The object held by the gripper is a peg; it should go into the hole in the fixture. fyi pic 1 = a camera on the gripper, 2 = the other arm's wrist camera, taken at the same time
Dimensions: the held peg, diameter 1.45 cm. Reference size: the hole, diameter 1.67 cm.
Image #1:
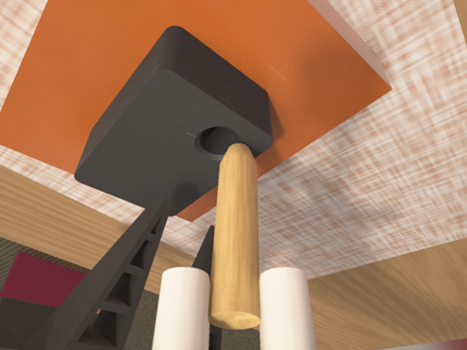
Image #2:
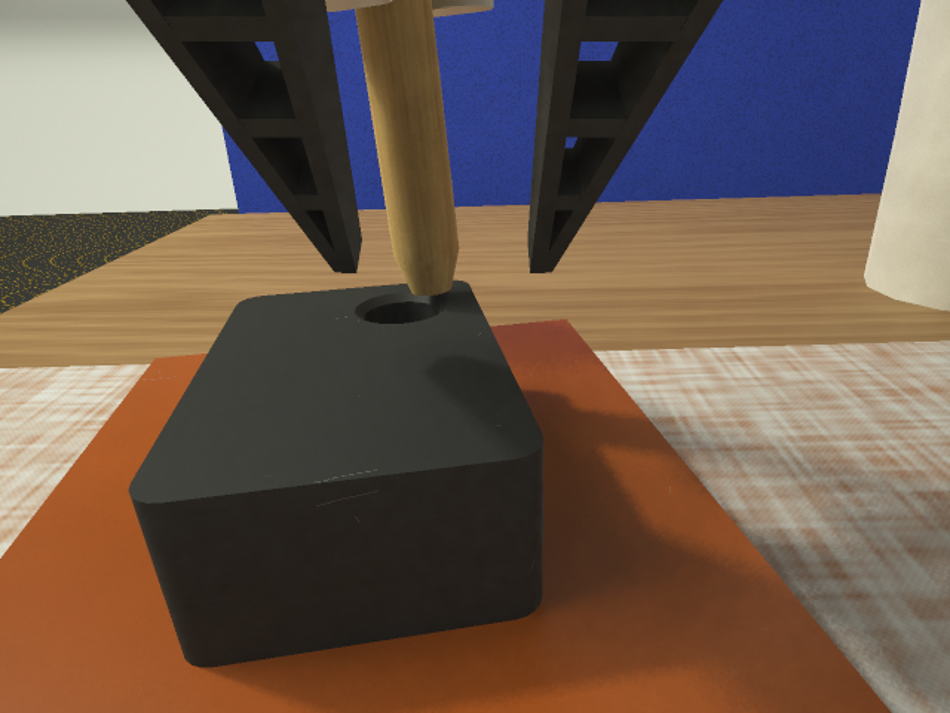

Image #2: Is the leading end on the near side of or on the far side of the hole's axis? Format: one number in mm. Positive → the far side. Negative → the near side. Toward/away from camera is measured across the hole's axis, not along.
4.1

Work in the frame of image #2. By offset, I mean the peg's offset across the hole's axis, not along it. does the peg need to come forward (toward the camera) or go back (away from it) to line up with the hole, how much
forward, 4.1 mm

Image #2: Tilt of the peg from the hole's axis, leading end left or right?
Right

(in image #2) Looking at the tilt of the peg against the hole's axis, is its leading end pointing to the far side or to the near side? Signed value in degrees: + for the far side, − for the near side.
-1
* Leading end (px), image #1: (238, 151)
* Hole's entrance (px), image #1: (219, 144)
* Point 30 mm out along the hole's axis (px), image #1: (216, 207)
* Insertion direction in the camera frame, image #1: [0.00, -0.78, 0.63]
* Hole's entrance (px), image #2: (401, 307)
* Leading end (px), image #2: (431, 289)
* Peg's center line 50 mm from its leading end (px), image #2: (398, 40)
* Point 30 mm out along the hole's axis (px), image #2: (387, 164)
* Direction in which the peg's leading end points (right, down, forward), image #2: [0.10, 0.91, 0.40]
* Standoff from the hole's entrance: 2.2 mm
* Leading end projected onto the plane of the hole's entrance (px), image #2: (432, 298)
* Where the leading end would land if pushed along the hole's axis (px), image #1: (238, 147)

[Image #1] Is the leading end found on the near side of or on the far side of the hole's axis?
Far side
